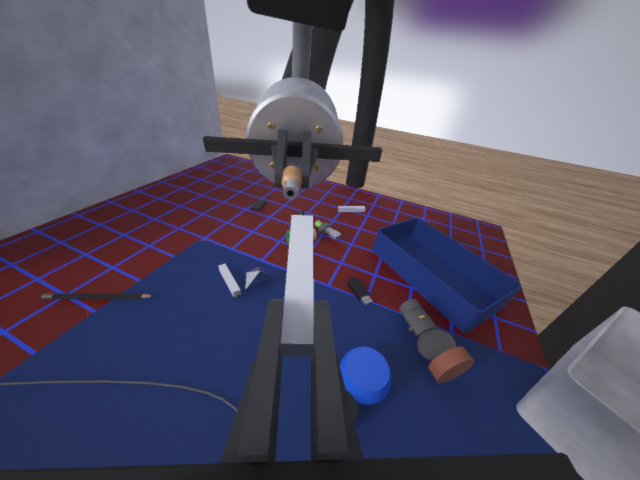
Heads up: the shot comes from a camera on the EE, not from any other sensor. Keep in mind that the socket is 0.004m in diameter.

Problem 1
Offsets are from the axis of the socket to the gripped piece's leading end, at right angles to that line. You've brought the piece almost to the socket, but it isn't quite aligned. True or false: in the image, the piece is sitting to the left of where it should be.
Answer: False

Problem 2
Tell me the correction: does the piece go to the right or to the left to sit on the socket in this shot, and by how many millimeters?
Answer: To the left, 7 millimeters

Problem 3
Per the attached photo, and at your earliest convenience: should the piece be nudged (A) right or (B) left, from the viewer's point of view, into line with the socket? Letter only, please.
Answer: B

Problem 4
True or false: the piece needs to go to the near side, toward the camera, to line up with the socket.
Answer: False

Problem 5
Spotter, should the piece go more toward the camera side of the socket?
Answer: No

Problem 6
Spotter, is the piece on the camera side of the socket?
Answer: Yes

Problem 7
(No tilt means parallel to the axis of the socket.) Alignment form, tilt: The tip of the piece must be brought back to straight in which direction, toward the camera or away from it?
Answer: The tip must be brought back 2° away from the camera.

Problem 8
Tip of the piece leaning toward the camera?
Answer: Yes

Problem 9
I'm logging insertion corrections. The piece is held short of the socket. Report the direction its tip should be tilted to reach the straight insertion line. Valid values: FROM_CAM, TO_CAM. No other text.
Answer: FROM_CAM
